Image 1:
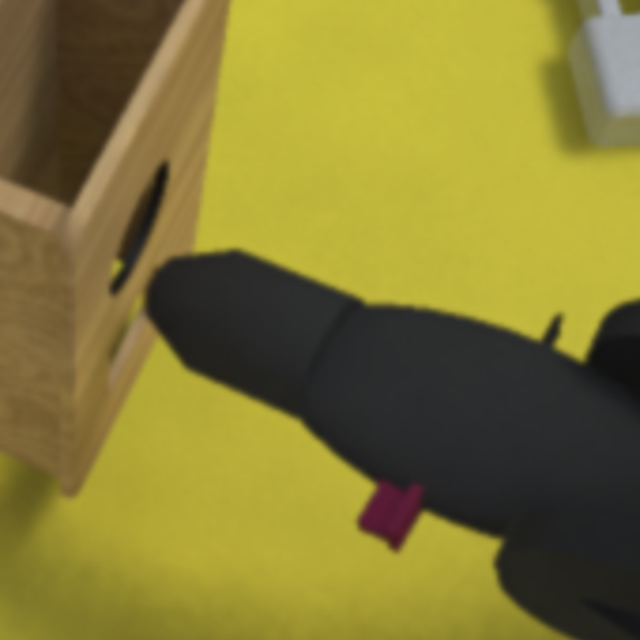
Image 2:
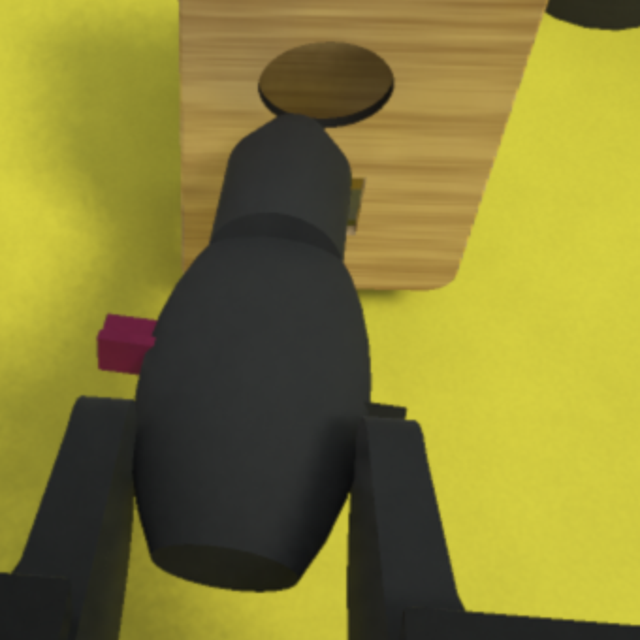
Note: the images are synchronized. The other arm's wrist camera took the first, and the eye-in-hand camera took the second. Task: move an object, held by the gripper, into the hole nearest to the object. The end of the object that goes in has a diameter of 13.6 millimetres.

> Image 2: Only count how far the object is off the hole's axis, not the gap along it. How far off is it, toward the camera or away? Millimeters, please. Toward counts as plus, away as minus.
-3.7 mm
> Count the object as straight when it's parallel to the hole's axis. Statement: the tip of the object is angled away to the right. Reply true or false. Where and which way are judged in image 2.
true
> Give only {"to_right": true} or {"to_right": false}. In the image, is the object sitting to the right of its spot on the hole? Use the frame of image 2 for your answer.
{"to_right": false}
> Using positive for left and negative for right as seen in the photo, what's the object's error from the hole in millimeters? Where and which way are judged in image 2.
+3.7 mm
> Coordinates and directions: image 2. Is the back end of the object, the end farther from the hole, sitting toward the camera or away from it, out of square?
Toward the camera
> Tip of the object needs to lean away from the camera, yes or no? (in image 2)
No
